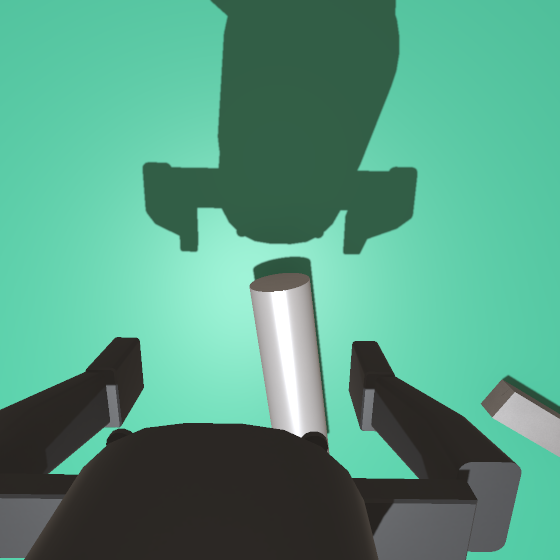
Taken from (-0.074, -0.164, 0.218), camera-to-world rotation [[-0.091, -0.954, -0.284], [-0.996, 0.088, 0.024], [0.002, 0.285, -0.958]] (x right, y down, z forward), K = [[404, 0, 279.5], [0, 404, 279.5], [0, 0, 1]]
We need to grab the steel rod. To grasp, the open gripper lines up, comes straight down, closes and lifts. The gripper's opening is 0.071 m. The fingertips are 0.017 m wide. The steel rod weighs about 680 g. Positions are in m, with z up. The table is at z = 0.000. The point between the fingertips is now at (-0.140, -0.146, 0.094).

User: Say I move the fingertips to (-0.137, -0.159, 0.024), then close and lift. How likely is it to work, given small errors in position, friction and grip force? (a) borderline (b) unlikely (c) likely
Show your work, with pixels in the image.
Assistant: Open fingertips: (210, 289) and (351, 291)
Their height above the table: 0.024 m
Way in: clear.
The fingers overlap it by 0.008 m from their tips.
They meet a corner or a slope.
That's too steep for friction to hold.
Answer: b

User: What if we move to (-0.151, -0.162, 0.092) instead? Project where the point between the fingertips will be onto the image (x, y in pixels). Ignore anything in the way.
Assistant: (294, 387)

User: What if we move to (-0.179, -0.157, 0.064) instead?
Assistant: (285, 409)
